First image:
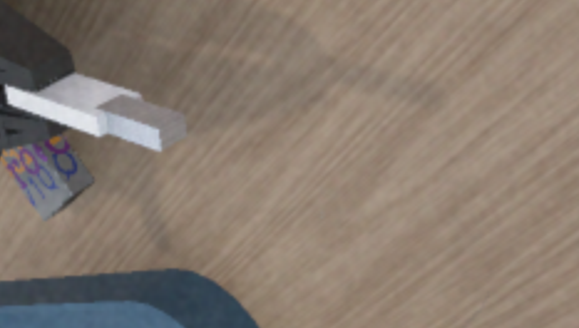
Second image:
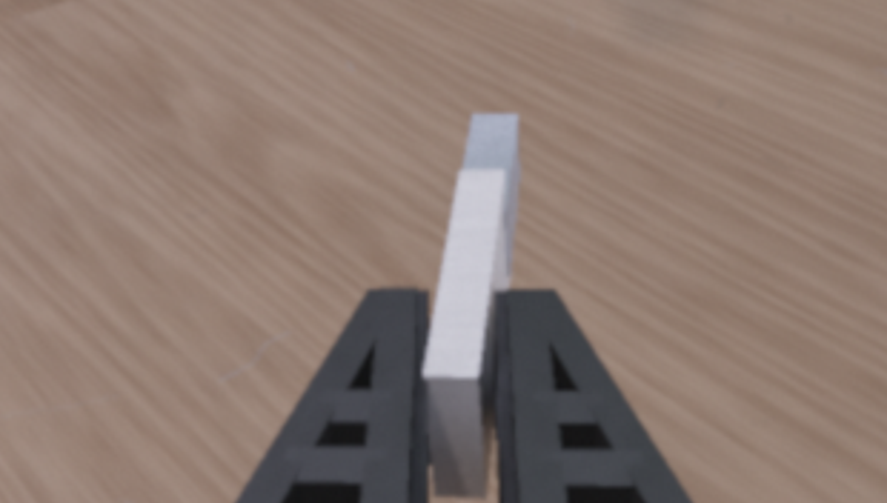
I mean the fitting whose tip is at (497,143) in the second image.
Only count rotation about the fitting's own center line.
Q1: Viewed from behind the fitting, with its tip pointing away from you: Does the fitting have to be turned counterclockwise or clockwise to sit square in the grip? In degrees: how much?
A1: clockwise, 3°
